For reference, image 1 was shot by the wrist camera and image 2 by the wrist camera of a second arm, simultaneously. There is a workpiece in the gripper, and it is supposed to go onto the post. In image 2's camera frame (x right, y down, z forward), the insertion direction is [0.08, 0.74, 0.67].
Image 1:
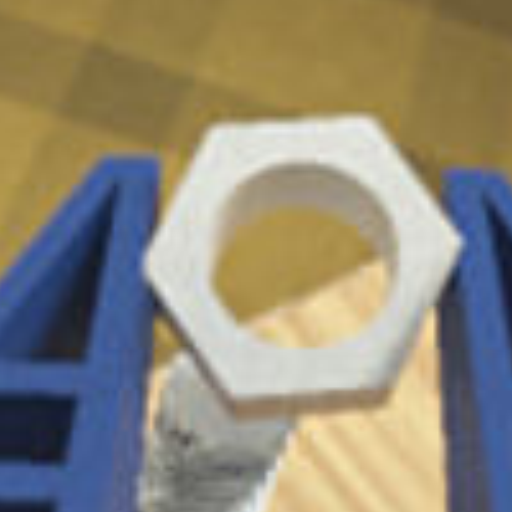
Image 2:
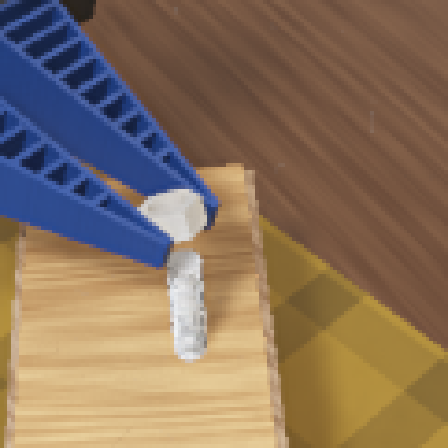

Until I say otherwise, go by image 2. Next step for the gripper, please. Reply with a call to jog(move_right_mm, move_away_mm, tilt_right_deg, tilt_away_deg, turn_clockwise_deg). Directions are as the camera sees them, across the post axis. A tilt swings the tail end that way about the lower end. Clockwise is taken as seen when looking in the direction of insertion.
jog(1.3, 0.7, 11, -22, 0)

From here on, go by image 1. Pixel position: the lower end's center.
(298, 291)

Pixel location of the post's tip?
(234, 391)

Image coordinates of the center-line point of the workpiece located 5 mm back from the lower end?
(301, 264)

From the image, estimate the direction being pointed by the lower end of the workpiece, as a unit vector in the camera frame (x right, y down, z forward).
[-0.06, 0.24, 0.97]

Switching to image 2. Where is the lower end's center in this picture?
(175, 231)

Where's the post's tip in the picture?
(183, 260)

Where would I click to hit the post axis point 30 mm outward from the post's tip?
(175, 162)

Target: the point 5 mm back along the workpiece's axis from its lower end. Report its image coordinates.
(169, 210)

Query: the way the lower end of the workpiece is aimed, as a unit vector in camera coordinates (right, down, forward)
[0.28, 0.91, 0.32]

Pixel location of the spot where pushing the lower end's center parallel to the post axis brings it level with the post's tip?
(178, 263)

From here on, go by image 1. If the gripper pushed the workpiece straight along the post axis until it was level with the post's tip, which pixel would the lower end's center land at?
(258, 402)
